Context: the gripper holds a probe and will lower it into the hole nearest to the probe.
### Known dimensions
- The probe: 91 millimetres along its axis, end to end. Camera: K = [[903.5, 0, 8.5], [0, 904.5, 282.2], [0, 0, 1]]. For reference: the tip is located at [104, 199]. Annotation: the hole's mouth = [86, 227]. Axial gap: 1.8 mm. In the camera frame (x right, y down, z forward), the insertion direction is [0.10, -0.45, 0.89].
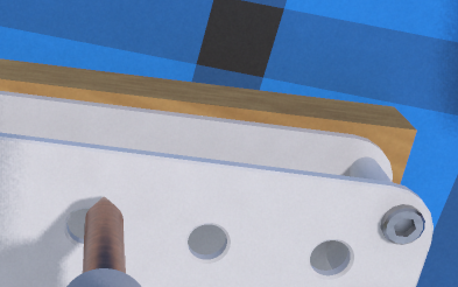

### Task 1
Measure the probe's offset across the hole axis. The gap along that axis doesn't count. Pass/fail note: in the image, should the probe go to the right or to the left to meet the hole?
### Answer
To the left

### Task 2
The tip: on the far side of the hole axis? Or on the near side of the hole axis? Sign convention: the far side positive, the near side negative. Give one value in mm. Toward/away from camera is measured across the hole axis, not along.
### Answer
-5.7

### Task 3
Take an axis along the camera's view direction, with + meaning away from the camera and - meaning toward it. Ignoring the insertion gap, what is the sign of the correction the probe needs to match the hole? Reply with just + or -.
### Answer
+

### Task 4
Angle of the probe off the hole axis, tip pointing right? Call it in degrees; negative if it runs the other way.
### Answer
-1

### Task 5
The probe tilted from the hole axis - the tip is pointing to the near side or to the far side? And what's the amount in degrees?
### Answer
0 degrees
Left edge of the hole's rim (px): [66, 226]
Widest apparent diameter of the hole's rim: 39 px
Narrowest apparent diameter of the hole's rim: 35 px
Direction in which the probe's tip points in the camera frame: [0.09, -0.45, 0.89]
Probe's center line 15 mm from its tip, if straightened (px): [102, 239]
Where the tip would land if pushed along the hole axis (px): [104, 194]
